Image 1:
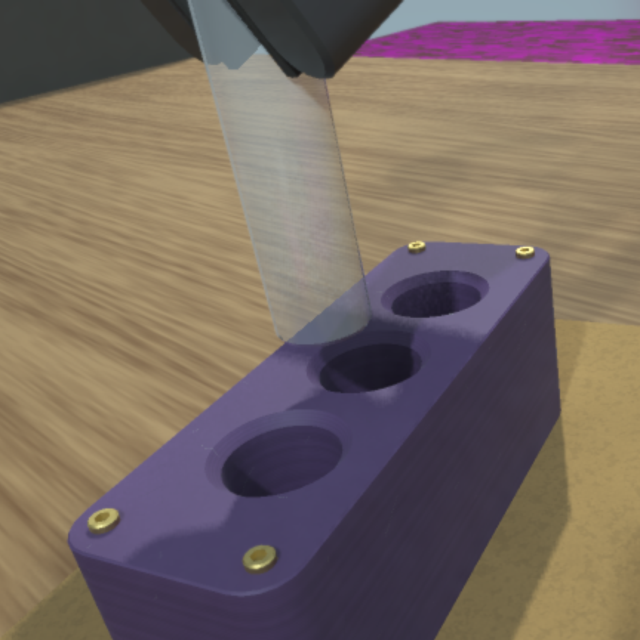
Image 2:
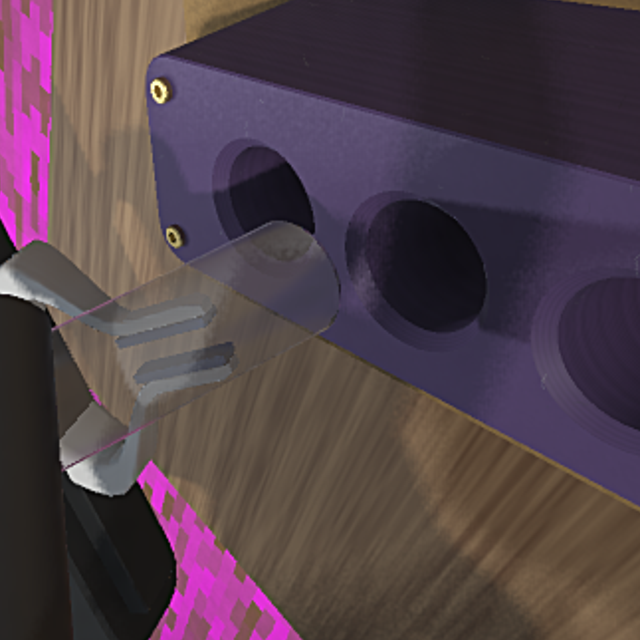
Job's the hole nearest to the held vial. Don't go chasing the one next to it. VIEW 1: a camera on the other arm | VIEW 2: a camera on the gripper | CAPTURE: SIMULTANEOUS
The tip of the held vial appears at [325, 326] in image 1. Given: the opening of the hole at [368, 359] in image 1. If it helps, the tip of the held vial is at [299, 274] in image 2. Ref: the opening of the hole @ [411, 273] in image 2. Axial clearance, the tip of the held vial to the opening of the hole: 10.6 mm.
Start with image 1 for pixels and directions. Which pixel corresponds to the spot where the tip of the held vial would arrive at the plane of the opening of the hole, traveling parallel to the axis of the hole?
[337, 382]
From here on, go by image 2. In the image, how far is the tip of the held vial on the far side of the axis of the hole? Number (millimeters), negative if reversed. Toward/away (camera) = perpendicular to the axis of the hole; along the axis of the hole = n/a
5
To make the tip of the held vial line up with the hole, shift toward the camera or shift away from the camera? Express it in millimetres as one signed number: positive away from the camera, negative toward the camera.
-5
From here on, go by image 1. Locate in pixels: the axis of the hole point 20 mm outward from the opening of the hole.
[347, 252]
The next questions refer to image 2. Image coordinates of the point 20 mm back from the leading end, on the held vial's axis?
[173, 339]
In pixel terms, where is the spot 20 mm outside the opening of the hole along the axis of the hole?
[288, 340]
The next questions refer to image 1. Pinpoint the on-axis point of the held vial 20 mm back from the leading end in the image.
[297, 207]
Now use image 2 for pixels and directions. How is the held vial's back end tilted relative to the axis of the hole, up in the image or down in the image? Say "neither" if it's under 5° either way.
neither
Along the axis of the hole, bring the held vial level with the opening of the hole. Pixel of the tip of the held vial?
[361, 242]
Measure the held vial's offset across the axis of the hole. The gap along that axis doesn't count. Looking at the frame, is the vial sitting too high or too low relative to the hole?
Too high
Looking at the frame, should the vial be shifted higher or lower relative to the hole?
Lower
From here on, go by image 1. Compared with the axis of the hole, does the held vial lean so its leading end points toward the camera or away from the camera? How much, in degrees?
0.0°
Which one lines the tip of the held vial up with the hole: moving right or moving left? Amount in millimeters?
right, 6 mm
